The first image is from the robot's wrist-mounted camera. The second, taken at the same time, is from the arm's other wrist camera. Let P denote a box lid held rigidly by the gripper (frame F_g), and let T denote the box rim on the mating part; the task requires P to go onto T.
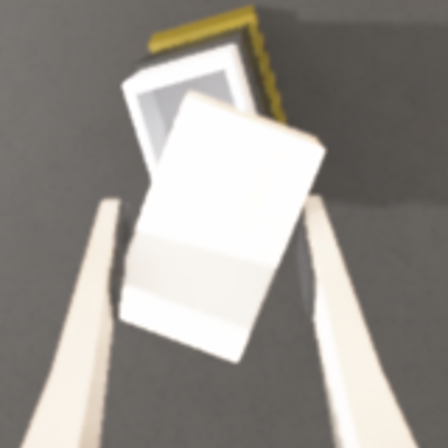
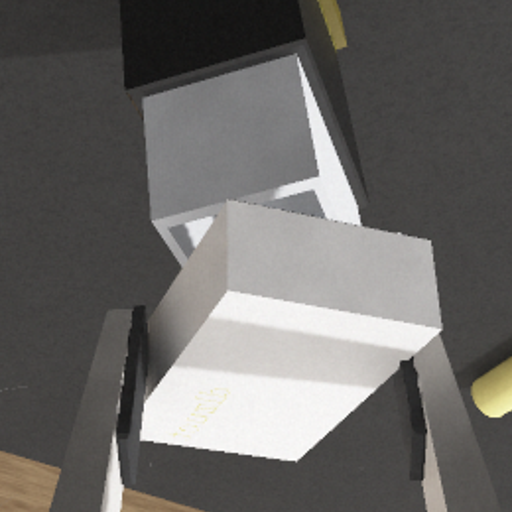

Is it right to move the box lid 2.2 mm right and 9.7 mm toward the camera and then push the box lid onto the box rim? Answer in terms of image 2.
Not yet. That move goes the wrong way. Tilt the box lid's rear end 6° right, pivoting on its leading end. Twist it 38° counterclockwise, as seen from its rear end. Shift the box lid 2.2 mm right and 9.7 mm away from the camera. Then push it straight on.

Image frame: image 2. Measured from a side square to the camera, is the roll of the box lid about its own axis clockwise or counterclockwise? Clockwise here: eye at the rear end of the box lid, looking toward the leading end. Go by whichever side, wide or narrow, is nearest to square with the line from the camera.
Clockwise

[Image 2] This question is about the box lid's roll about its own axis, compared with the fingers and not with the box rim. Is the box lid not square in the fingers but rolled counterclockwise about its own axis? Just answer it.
No
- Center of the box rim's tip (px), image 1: (203,159)
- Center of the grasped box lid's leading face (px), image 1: (212,213)
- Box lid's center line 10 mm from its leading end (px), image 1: (212,227)
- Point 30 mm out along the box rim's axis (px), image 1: (187,196)
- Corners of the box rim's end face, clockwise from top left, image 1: (123,83), (229,53), (282,235), (178,260)
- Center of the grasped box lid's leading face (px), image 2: (264,301)
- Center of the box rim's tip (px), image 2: (275,273)
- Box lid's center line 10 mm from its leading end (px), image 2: (266,365)
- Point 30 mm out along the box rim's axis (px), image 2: (302,453)
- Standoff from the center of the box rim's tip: 10.5 mm
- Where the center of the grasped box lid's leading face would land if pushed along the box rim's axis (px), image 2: (256,241)
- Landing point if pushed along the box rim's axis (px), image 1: (216,199)

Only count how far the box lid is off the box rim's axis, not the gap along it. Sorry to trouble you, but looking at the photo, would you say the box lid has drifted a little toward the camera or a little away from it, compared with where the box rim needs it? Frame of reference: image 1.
away

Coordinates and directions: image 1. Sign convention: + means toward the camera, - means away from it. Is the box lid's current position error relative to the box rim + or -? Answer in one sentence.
The error is -.

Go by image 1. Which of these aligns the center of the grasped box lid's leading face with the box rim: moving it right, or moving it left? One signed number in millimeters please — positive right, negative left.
-5.9

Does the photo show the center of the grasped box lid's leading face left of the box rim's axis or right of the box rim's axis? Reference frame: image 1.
Right
